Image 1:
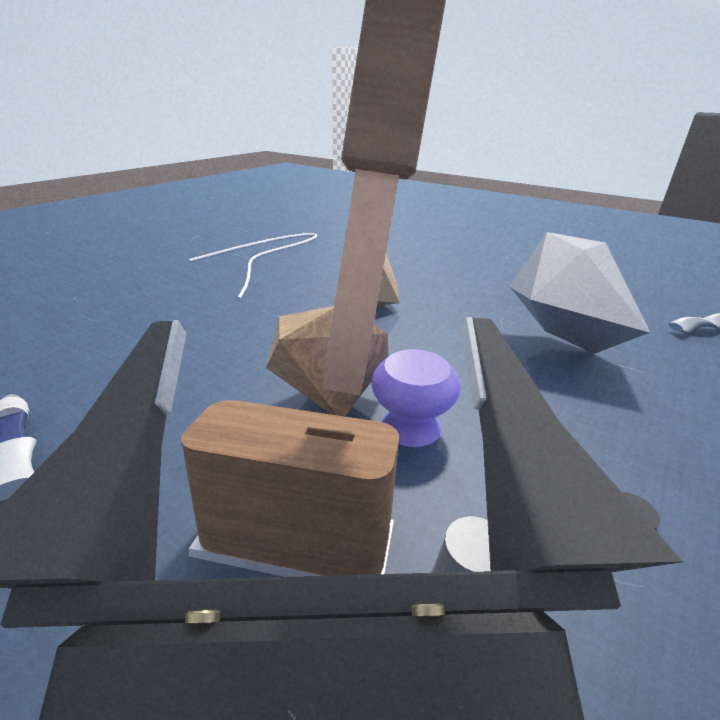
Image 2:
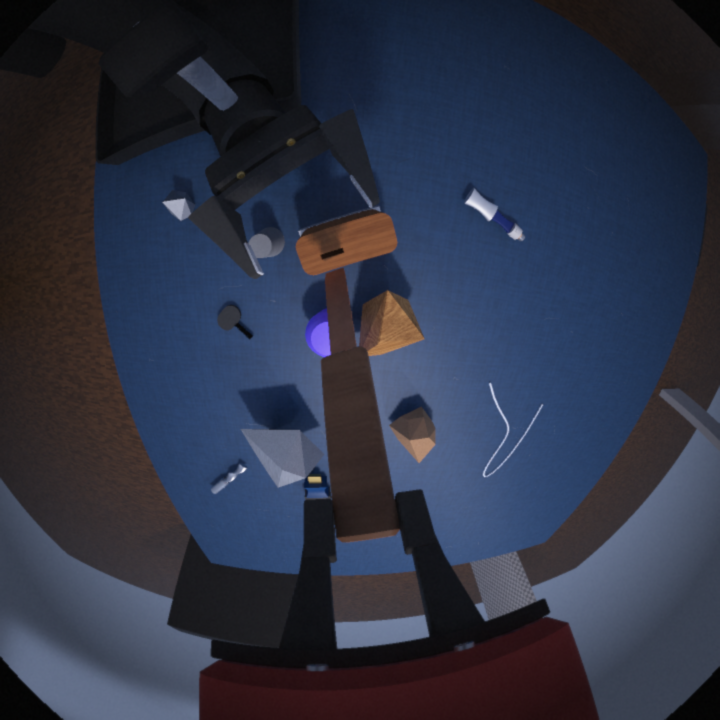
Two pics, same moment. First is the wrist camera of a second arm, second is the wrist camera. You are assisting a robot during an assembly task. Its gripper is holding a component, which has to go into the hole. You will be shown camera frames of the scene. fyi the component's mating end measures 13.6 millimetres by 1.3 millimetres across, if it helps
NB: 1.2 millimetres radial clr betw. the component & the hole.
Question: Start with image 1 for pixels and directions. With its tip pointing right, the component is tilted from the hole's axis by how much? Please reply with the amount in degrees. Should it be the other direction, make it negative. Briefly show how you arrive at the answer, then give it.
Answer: Tip at [341, 391]
50 mm back along its center line: [366, 239]
If it were straight, that would be at [344, 239]
The difference has a component of 23.6 px right
At about 3.34 px/mm, that's 23.6 / 3.34 = 7.1 mm
Its tail end leans asin(7.1 / 50) = 8° that way, so its tip points left
Final answer: -8
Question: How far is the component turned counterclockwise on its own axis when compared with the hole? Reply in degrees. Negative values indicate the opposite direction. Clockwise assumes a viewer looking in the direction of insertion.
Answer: 4
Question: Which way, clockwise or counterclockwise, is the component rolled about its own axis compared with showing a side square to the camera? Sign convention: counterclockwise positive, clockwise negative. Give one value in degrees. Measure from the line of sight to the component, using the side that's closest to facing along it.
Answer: -6
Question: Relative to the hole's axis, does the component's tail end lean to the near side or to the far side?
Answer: far side
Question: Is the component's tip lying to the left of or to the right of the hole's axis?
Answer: right
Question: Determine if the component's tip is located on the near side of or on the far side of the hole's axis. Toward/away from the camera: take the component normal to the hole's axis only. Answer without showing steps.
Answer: far side
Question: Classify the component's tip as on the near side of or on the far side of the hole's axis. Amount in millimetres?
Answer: far side, 8.7 mm
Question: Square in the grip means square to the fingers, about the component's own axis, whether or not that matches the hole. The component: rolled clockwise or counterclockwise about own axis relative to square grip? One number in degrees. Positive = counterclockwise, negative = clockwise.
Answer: 19
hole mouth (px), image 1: [329, 434]
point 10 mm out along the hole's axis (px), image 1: [329, 408]
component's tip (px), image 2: [334, 270]
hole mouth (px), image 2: [332, 253]
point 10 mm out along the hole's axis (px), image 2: [332, 256]
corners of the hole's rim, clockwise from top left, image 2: [320, 254], [342, 247], [344, 252], [321, 259]
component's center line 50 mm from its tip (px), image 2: [340, 324]
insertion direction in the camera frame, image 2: [-0.11, -0.53, 0.84]
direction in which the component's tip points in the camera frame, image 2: [-0.14, -0.79, 0.60]
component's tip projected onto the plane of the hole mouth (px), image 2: [334, 266]
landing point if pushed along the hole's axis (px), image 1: [340, 418]
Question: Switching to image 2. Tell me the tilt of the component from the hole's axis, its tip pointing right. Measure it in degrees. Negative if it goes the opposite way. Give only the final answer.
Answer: -2
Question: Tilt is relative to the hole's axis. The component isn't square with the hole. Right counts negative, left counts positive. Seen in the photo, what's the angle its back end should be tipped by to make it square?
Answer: 2°
